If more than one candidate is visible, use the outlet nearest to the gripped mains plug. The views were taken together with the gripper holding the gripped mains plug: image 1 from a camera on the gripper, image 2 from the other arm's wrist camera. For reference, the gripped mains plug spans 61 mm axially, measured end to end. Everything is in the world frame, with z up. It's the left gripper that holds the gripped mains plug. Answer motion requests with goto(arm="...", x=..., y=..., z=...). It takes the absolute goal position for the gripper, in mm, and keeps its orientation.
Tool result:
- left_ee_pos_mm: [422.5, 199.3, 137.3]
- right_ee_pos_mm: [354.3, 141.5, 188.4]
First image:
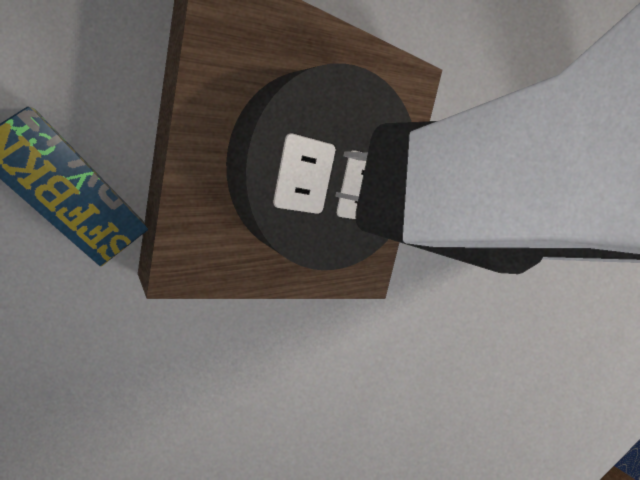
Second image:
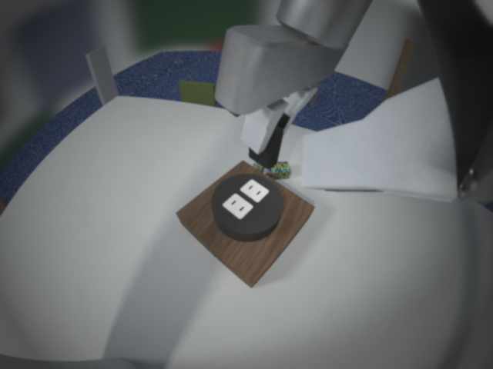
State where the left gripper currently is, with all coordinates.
[422.5, 199.3, 137.3]

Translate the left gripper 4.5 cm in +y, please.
goto(arm="left", x=422.5, y=244.3, z=137.3)
